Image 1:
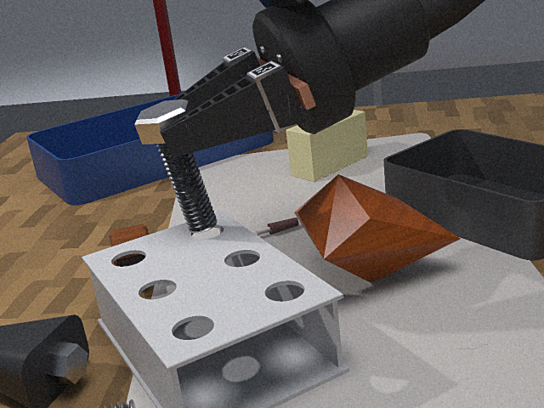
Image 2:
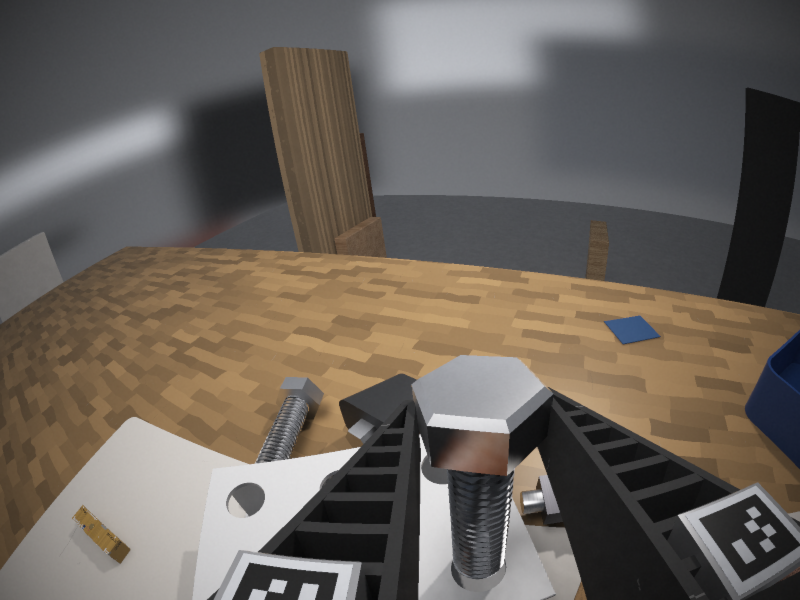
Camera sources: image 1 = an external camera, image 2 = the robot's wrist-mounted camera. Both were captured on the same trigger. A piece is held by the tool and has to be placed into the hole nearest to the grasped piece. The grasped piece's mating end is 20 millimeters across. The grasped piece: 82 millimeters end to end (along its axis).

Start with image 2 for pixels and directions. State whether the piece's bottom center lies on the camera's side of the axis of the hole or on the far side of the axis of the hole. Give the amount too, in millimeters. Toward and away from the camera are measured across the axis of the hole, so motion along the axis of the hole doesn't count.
far side, 1.9 mm

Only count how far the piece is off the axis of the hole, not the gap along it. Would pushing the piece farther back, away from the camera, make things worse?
Yes

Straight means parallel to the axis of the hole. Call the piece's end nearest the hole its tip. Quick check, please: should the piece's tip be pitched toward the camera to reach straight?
No

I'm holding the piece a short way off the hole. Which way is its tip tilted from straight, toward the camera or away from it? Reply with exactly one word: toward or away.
toward

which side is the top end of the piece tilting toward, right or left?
left

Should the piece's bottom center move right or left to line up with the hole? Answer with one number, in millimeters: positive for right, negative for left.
0.5
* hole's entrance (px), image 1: (207, 231)
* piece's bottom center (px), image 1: (203, 225)
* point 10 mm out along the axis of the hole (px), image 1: (204, 217)
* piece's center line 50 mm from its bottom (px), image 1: (178, 156)
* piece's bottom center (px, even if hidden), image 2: (478, 558)
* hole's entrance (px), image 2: (478, 567)
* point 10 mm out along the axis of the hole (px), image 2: (480, 558)
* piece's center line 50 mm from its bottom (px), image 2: (480, 473)
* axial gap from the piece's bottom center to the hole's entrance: 4.6 mm
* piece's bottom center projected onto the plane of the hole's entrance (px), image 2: (478, 562)
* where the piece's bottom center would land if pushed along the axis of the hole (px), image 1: (204, 232)
